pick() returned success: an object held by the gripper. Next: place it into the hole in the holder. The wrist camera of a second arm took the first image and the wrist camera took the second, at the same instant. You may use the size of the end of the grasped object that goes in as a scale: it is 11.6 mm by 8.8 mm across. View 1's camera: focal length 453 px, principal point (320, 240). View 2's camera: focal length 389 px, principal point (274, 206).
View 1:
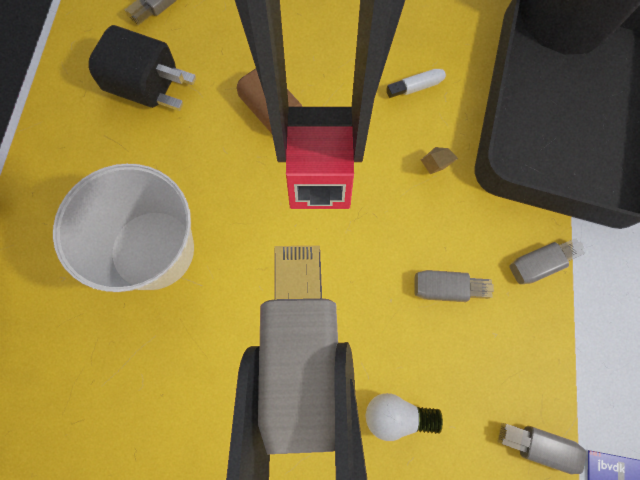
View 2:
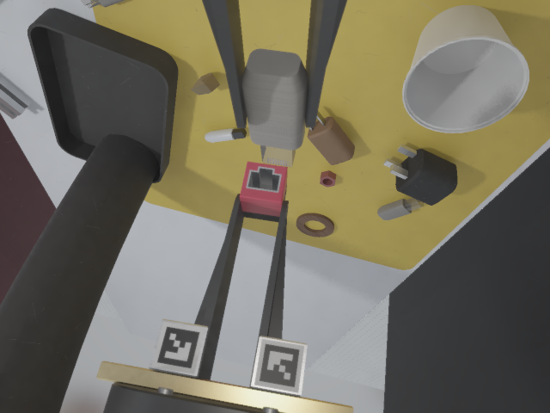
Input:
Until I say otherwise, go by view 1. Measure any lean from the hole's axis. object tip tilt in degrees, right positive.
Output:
-2
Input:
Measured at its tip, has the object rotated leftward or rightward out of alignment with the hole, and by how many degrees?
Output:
Leftward, 2°
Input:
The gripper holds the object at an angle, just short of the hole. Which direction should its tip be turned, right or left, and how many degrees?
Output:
Right, 2 degrees
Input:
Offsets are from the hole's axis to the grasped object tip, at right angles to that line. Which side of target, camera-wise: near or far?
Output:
Far.
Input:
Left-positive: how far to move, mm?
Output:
-6 mm
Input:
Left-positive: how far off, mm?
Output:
6 mm
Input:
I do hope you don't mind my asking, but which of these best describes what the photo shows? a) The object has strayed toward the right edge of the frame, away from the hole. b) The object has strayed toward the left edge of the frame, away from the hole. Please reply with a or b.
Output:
b
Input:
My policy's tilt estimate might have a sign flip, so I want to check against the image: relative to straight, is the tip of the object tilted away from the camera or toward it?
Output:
The tip is tilted toward the camera.
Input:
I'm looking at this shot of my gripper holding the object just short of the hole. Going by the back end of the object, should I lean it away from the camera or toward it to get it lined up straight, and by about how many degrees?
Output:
Toward the camera, 2°
